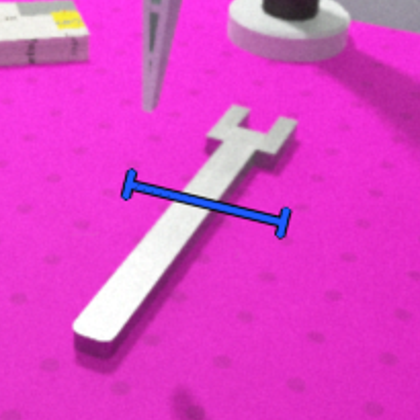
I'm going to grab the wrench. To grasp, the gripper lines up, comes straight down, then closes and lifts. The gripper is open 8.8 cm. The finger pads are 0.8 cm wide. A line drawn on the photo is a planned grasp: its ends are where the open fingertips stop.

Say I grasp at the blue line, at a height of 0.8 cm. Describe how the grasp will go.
It's held firmly, and lifts cleanly.
